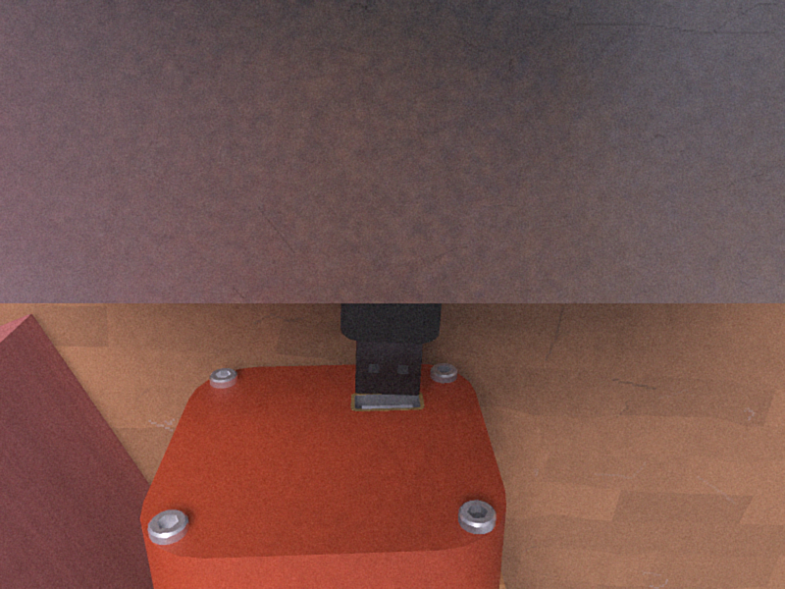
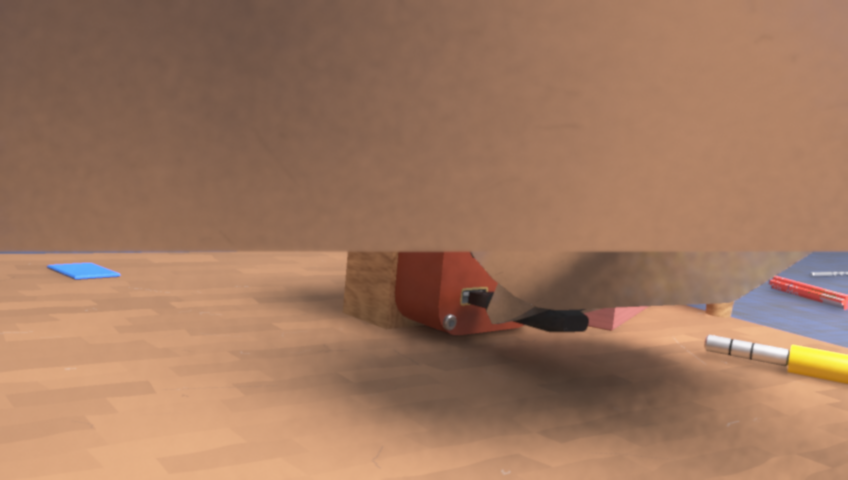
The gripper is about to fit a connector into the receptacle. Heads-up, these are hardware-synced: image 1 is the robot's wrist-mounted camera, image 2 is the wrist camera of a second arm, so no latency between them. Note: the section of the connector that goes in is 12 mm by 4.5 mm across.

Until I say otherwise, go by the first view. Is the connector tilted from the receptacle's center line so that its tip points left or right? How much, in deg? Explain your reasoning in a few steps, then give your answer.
Tip at (387, 388)
10 mm back along its center line: (389, 342)
If it were straight, that would be at (387, 341)
The difference has a component of 2.3 px right
At about 5.47 px/mm, that's 2.3 / 5.47 = 0.4 mm
Its back end leans asin(0.4 / 10) = 2° that way, so its tip points left
Answer: 2° left
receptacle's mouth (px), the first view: (387, 401)
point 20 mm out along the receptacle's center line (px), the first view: (387, 305)
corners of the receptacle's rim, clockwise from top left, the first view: (354, 395), (418, 393), (420, 407), (354, 409)
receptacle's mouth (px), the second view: (474, 295)
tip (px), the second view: (479, 297)
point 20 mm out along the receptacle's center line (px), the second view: (514, 307)
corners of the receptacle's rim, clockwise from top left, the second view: (462, 290), (486, 288), (485, 301), (461, 303)
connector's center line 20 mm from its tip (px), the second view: (519, 308)
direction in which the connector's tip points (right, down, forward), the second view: [-0.63, -0.13, 0.77]
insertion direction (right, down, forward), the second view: [-0.66, -0.16, 0.74]
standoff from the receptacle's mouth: 2.9 mm
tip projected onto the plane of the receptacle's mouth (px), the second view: (474, 295)
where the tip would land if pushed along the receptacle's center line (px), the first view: (387, 401)
